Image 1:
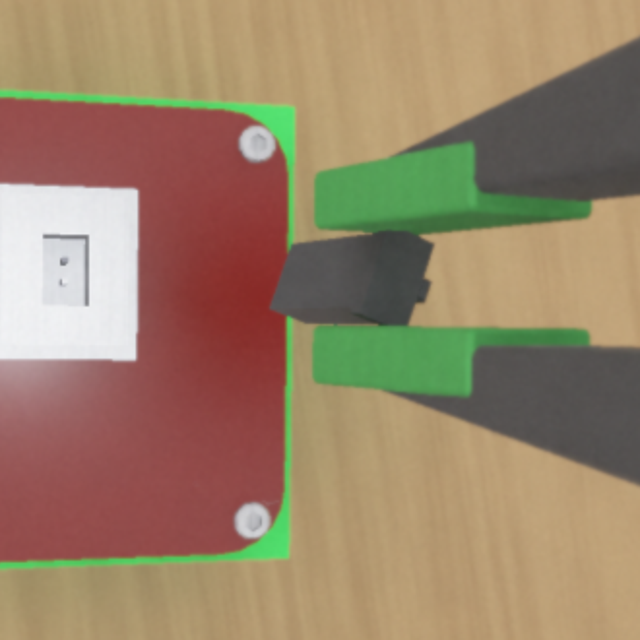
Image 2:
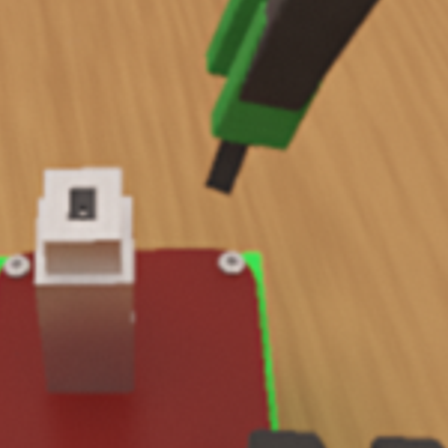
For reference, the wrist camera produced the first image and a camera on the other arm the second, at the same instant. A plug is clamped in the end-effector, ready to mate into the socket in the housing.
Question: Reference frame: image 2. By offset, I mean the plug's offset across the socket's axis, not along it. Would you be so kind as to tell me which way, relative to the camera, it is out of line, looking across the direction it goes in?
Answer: Toward the camera
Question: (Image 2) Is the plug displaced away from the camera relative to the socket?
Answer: No
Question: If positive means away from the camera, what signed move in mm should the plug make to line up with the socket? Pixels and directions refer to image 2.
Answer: +1 mm
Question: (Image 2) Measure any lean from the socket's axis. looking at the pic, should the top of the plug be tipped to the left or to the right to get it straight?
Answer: left
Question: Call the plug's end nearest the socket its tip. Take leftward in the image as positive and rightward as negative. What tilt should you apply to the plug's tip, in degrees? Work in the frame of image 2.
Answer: -11°
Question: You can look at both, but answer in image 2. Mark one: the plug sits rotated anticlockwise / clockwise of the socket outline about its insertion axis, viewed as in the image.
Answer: clockwise
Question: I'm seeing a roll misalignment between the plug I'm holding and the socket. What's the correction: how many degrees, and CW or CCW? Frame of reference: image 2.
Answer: 20° CCW
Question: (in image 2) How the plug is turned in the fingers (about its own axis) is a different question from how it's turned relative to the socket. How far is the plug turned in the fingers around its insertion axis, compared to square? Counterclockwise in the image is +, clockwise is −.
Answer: -20°
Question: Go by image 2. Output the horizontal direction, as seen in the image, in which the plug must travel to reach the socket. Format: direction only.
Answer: left
